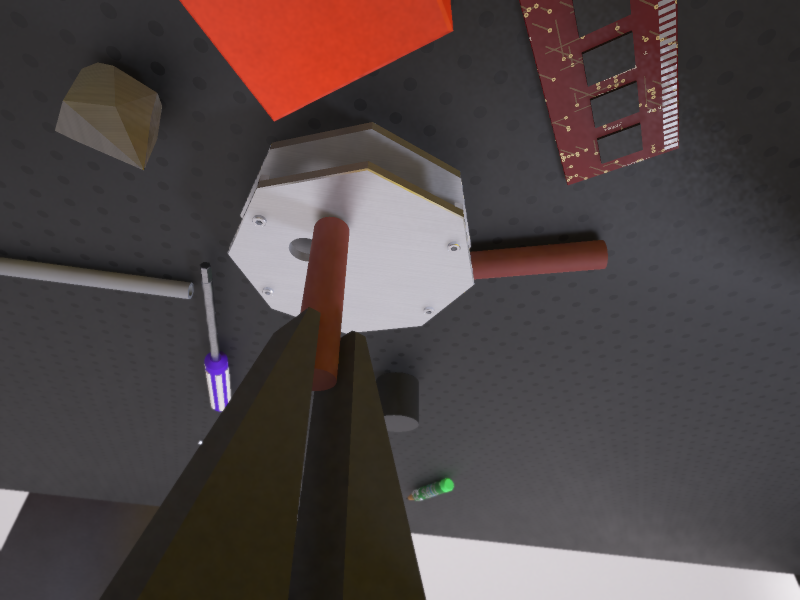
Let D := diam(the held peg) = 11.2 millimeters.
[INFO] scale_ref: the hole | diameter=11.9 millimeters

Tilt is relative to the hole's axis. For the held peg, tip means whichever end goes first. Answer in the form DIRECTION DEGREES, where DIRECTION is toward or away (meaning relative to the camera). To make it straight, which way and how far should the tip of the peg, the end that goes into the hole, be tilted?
toward 3

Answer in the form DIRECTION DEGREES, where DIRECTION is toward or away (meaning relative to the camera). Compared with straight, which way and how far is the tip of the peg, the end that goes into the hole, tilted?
away 3

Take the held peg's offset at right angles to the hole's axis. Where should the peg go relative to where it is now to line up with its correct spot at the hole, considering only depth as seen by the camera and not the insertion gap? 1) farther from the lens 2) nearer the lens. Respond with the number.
1

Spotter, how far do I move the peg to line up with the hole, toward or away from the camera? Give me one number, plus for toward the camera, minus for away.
-13.4 mm

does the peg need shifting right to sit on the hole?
no

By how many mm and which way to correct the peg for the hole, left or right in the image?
6.8 mm left

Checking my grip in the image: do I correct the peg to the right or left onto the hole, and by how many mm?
Left, 6.8 mm
